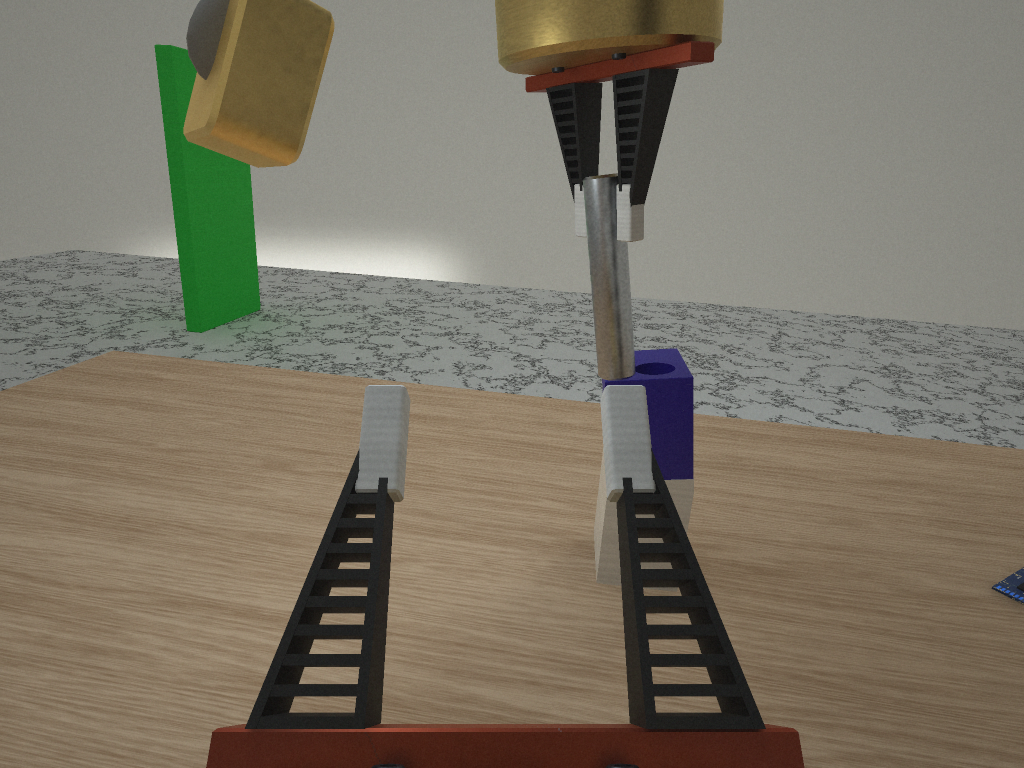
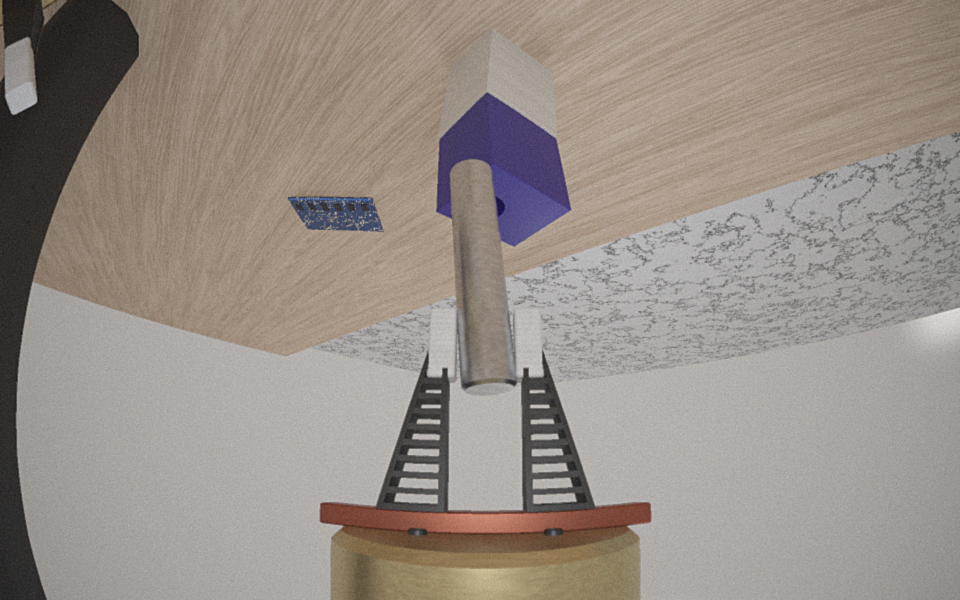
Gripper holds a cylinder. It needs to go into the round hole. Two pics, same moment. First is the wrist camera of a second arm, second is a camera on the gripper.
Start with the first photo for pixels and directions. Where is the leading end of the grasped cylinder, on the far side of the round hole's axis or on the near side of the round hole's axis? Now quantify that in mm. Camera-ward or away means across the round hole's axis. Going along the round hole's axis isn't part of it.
Near side, 23.4 mm
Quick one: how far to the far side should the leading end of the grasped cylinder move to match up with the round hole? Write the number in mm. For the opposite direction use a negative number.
23.4
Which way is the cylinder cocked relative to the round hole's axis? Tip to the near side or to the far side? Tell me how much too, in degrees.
Near side, 1.4 deg
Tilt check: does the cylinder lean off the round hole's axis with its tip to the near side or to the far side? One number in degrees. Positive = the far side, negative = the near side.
-1.4
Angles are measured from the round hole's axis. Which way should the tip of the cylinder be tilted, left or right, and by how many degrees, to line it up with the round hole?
Left, 2.0 degrees
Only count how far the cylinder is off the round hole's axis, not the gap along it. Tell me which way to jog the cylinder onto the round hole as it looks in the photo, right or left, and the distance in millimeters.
Right, 16.7 millimeters
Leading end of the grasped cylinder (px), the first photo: (617, 375)
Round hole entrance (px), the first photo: (654, 368)
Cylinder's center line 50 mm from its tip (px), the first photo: (608, 260)
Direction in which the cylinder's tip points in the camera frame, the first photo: [0.12, 0.95, 0.29]
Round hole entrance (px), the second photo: (484, 208)
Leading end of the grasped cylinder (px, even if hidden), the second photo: (471, 172)
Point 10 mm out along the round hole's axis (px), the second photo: (484, 226)
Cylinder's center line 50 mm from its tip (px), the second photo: (480, 285)
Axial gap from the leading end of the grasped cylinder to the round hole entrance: 4.7 mm
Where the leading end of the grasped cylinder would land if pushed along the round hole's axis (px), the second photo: (470, 163)
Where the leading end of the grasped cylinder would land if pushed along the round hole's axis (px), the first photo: (617, 385)
